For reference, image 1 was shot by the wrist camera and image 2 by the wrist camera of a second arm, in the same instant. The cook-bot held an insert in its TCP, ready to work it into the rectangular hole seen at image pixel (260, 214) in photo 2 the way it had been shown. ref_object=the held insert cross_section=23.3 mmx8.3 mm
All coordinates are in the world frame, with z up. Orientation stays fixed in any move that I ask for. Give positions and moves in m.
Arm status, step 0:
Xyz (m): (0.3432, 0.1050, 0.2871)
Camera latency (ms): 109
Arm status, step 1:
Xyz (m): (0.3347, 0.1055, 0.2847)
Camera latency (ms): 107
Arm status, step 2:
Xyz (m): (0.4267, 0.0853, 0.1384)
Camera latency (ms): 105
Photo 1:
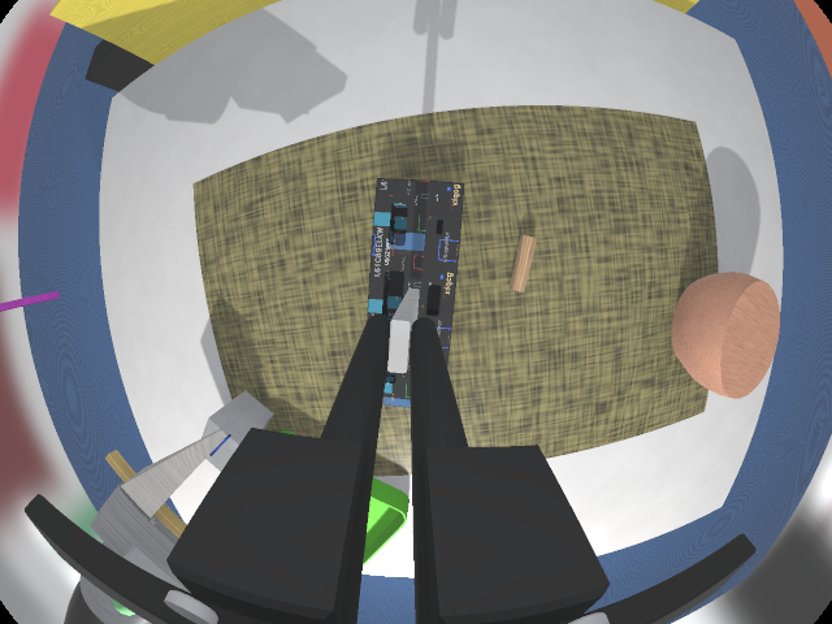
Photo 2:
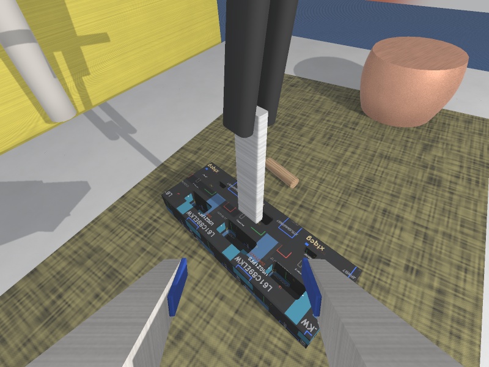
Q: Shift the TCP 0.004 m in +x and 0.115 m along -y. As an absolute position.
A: (0.4307, -0.0297, 0.1384)
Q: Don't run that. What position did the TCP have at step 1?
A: (0.3347, 0.1055, 0.2847)
